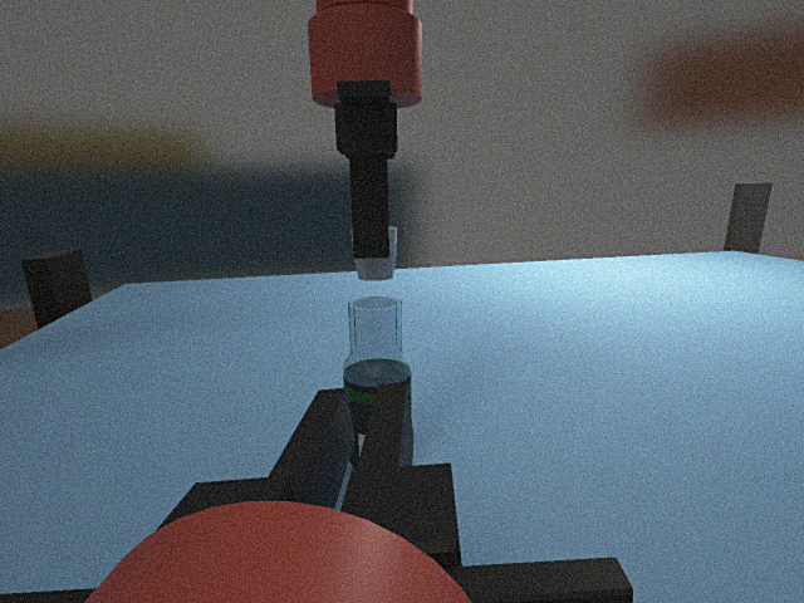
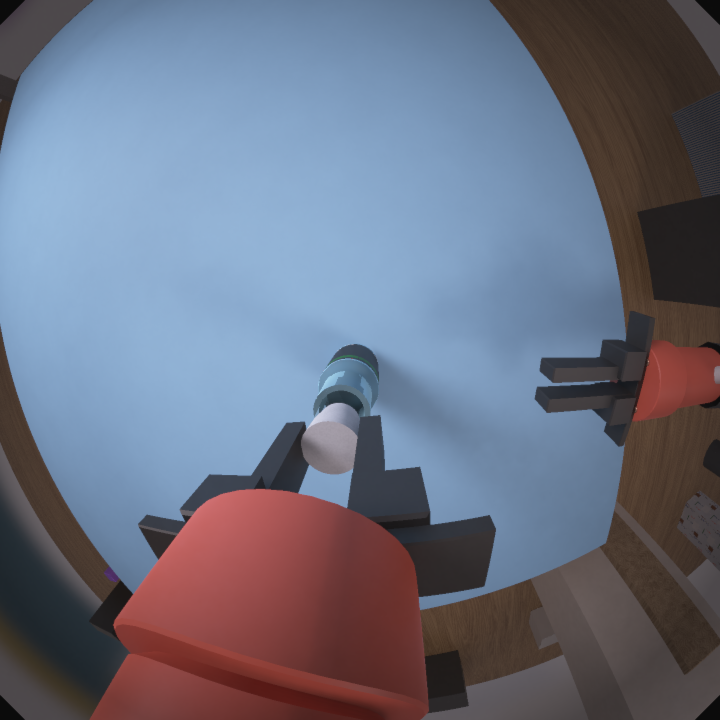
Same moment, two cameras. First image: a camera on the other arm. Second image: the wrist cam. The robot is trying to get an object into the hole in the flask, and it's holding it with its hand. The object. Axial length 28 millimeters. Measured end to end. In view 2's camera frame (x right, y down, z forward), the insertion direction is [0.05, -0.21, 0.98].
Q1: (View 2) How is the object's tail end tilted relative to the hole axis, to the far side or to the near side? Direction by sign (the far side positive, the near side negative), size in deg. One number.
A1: 1
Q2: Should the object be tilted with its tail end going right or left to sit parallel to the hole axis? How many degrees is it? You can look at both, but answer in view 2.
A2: Right, 1°
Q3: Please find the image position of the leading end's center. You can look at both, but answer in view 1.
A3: (375, 277)
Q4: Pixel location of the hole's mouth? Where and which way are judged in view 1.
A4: (374, 302)
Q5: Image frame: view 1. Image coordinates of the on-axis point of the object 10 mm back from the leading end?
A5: (375, 260)
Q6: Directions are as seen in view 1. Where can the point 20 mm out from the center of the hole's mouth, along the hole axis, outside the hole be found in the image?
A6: (373, 269)
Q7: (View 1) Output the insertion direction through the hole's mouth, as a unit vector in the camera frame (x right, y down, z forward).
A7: [0.02, 0.97, 0.26]
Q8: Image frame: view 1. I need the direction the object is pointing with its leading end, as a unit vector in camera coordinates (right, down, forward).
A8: [0.02, 0.97, 0.23]
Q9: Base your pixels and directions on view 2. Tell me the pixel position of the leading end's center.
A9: (340, 421)
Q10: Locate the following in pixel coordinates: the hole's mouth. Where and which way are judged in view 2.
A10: (341, 412)
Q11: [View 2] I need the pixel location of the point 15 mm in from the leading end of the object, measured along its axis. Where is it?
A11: (335, 435)
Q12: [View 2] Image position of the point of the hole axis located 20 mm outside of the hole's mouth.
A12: (337, 427)
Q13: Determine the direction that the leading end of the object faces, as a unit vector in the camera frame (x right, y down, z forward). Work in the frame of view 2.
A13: [0.08, -0.22, 0.97]
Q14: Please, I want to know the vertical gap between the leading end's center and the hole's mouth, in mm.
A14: 15.4 mm
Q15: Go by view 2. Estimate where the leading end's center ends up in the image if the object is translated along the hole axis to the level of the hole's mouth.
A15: (343, 410)
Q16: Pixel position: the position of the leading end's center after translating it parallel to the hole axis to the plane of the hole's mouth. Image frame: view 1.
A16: (376, 303)
